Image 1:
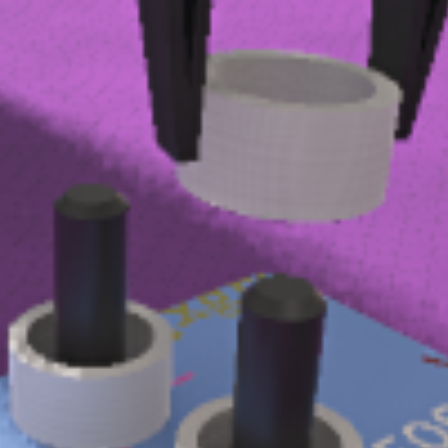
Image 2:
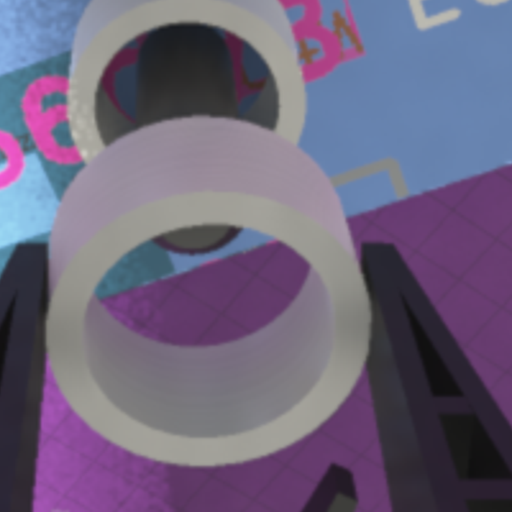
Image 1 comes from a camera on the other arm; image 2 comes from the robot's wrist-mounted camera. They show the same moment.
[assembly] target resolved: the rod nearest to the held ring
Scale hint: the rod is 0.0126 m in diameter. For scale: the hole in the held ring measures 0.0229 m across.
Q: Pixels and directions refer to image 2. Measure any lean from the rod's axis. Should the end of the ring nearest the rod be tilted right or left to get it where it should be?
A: right
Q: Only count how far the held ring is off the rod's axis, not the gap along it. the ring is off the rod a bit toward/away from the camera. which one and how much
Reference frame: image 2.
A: toward, 4 mm
